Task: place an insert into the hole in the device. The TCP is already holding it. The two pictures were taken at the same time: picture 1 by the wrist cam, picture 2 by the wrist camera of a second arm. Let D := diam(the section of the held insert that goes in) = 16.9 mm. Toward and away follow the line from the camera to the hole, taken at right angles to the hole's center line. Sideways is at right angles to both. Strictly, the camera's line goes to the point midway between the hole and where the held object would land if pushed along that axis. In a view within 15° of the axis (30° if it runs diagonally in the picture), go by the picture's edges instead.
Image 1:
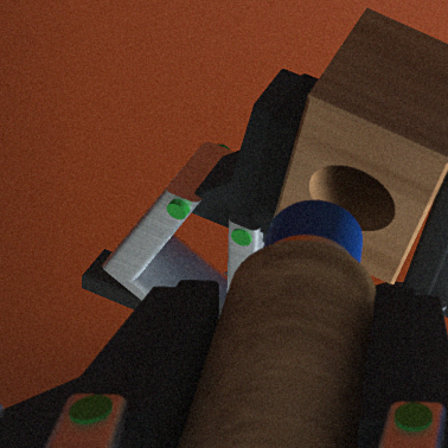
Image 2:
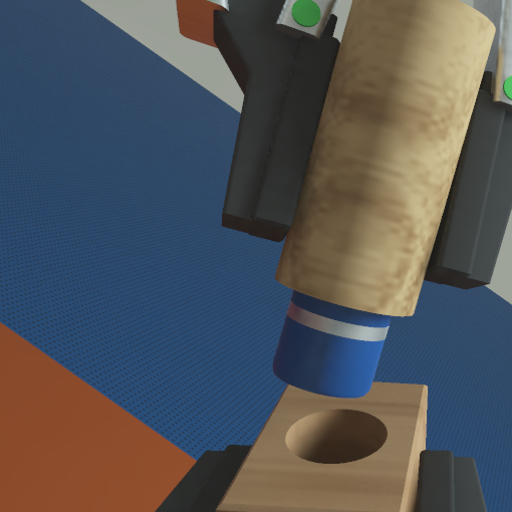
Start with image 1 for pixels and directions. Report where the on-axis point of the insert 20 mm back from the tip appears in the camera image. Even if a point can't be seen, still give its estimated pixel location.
[299, 319]
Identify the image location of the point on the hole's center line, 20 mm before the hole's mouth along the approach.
[307, 284]
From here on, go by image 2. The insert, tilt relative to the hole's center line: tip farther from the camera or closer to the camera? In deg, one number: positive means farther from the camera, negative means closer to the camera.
-12
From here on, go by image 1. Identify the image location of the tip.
[316, 235]
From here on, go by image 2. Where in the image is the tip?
[320, 380]
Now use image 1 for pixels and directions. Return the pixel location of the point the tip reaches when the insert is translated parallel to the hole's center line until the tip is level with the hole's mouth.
[339, 194]
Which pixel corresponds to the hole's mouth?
[352, 199]
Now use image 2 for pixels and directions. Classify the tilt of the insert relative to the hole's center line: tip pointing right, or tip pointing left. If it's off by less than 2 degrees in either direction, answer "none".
Left
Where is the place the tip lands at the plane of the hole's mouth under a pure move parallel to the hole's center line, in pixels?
[321, 434]
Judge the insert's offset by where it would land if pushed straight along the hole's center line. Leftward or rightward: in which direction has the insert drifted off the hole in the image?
Leftward
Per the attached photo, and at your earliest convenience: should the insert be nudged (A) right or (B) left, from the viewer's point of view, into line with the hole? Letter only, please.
A
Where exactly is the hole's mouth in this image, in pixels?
[337, 434]
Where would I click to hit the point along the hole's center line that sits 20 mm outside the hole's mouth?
[336, 329]
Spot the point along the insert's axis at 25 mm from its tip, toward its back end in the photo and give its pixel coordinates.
[361, 239]
